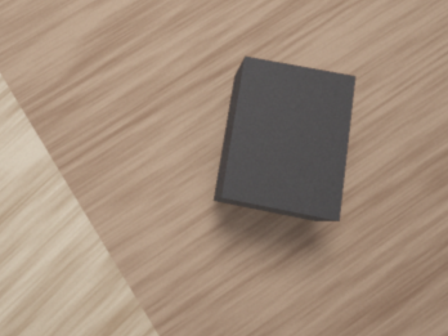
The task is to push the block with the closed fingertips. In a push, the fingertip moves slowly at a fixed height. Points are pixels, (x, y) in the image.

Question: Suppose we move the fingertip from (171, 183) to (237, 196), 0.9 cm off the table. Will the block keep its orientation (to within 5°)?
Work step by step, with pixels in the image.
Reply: In the image, it goes mostly right.
The center of mass is at (281, 140).
The push's line passes below the center of mass.
Pushing right, below the center of mass, turns it counterclockwise.
Answer: No
